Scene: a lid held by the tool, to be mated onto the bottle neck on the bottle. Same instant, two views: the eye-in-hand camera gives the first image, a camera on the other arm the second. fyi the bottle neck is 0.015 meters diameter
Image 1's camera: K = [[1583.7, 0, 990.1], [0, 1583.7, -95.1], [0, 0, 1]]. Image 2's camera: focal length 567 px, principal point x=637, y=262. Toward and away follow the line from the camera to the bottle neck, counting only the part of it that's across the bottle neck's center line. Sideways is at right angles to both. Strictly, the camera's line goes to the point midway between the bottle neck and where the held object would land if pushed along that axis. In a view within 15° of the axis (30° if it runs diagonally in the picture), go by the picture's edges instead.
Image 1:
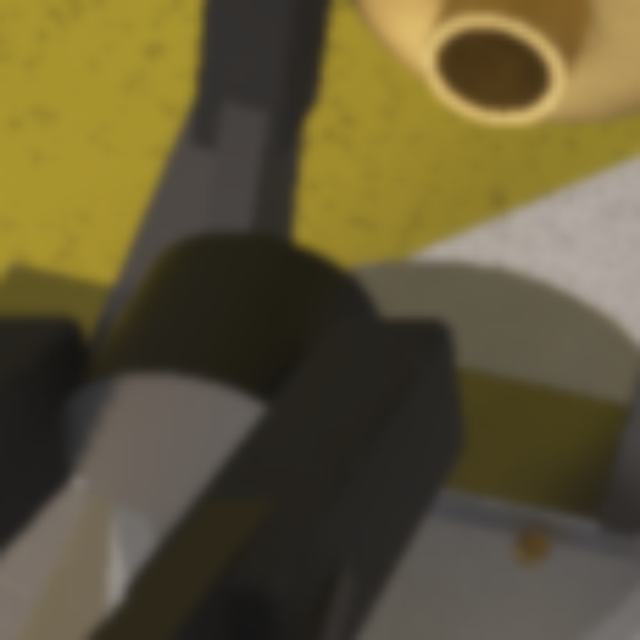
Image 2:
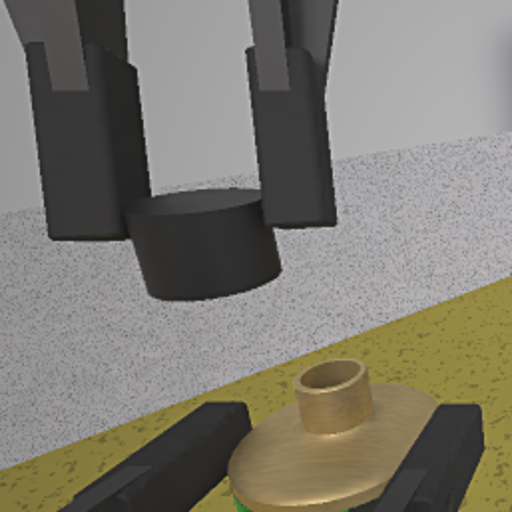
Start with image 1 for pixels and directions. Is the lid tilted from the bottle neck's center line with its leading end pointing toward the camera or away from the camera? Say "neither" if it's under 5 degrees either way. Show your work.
If it were straight, the lid would be seen about 54° from end-on
It's seen about 54° from end-on
Its rear end leans 54 - 54 = 0°
Final answer: neither
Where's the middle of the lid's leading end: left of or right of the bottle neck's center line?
left
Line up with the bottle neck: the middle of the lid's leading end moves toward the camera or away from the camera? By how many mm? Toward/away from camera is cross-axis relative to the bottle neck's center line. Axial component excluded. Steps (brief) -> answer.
Image 1: leading end at x=266, y=309, bottle neck at x=493, y=71
Image 2: leading end at x=218, y=280, bottle neck at x=330, y=373
Let g be the gap along the axis, d the offset away from image 1's camera, and s the offset to the right in image 1
s ≈ -9.7 mm
In image 1 it looks 27.3 mm out along the axis: 0.7 g + 0.72 d + 0.03 s = 27.3
In image 2 it looks 22.6 mm out along the axis: 0.89 g - 0.34 d - 0.31 s = 22.6
Solving: g = 26.7 mm, d = 12.3 mm
Final answer: 12.3 mm toward
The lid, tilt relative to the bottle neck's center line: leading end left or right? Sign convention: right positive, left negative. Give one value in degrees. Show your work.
Leading end at x=266, y=309
10 mm back along its center line: x=220, y=399
If it were straight, that would be at x=220, y=399
The difference has a component of 0.0 px right
At about 12.11 px/mm, that's 0.0 / 12.11 = 0.0 mm
Its rear end leans asin(0.0 / 10) = 0° that way
Final answer: 0
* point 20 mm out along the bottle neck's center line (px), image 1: x=433, y=211
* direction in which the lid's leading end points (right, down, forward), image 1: [0.02, -0.57, 0.82]
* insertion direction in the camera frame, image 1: [0.02, -0.57, 0.82]
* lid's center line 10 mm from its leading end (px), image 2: x=206, y=231
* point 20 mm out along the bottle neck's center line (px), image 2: x=315, y=292
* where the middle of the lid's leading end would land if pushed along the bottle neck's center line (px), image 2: x=248, y=398
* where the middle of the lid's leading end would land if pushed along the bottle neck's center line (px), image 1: x=367, y=113
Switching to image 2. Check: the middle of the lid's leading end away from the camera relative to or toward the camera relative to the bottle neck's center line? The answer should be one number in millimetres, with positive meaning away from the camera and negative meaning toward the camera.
-1.7
